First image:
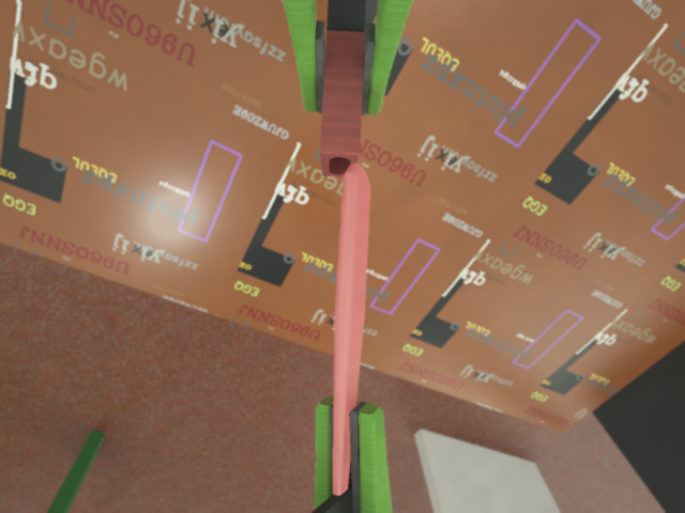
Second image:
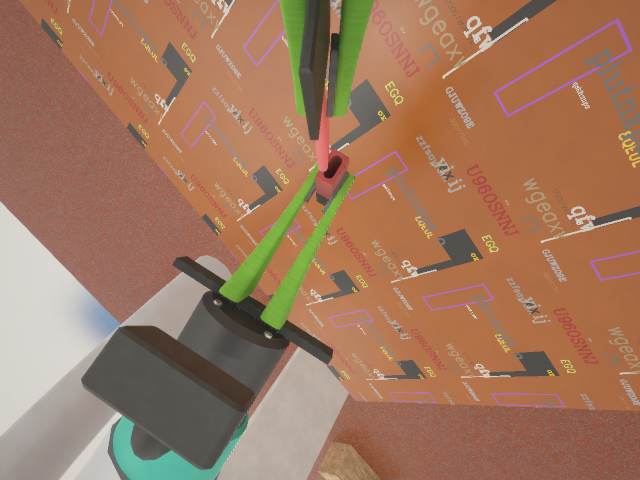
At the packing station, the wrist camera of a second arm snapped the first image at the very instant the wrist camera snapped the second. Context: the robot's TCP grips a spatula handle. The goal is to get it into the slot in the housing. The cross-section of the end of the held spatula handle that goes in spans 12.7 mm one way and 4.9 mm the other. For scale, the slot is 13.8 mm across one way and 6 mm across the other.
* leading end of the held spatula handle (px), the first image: (358, 168)
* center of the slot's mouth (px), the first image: (339, 166)
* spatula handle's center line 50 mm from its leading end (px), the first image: (348, 345)
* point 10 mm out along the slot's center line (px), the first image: (337, 199)
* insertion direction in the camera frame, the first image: [0.04, -0.99, 0.14]
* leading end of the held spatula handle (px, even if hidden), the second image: (323, 161)
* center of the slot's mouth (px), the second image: (332, 167)
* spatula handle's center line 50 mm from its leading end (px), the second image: (322, 129)
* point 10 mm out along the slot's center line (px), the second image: (333, 161)
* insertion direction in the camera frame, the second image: [0.01, 0.11, 0.99]
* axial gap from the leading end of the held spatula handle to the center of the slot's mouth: 0.4 mm
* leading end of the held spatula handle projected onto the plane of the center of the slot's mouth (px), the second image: (323, 161)
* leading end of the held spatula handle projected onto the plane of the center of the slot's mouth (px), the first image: (358, 167)
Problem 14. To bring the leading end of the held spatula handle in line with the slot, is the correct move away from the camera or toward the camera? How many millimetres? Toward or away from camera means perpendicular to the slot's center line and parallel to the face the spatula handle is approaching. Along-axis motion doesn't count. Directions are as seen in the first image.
toward, 0.2 mm
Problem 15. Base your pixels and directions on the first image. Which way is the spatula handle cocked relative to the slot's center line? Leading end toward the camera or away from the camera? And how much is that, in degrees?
away, 4.4°
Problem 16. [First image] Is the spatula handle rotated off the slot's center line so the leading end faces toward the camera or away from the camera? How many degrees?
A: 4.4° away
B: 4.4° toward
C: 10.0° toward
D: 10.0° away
A
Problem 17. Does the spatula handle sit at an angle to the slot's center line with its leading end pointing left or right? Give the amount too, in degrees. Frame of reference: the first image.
right, 1.0°
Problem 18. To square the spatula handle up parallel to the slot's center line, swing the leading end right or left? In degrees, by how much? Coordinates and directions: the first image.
left, 1.0°
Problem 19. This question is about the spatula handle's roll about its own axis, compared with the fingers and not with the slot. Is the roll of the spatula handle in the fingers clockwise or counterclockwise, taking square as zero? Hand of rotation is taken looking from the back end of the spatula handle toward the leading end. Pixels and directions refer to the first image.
clockwise
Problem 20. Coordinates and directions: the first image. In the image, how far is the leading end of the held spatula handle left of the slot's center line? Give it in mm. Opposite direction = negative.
-5.5
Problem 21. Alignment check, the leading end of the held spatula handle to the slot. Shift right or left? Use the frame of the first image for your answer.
left
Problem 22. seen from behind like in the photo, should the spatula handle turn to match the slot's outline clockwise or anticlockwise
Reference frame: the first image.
clockwise
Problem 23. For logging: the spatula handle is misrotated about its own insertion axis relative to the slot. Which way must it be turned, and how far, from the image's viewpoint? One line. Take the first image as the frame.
clockwise 25.2 degrees
